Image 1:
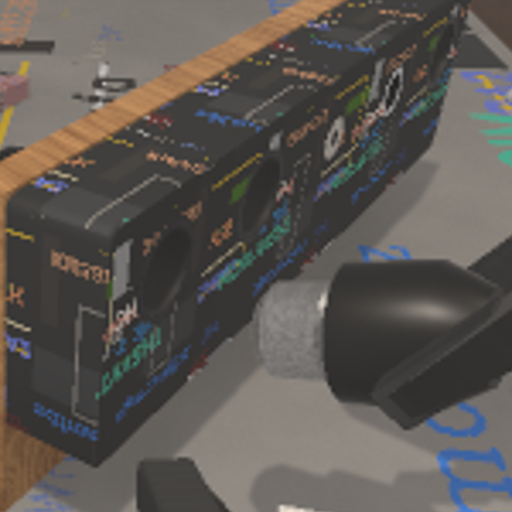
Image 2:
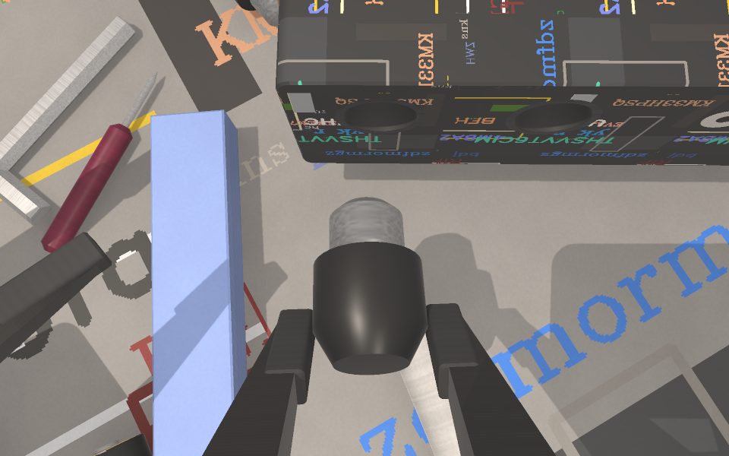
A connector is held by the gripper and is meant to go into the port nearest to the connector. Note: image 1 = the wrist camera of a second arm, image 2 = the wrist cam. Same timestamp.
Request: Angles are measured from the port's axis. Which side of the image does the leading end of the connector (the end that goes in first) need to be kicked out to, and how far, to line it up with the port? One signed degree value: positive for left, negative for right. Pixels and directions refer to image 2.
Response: -2.6°
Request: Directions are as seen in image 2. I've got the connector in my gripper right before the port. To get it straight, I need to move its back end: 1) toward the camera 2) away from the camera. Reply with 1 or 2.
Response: 2
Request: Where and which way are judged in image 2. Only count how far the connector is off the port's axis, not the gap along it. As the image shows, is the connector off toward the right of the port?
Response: No
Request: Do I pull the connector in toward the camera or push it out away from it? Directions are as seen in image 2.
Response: Pull it in toward the camera, 2.6 mm.
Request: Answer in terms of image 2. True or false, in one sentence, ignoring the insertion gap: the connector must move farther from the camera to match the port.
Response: False, it must not move farther from the camera.
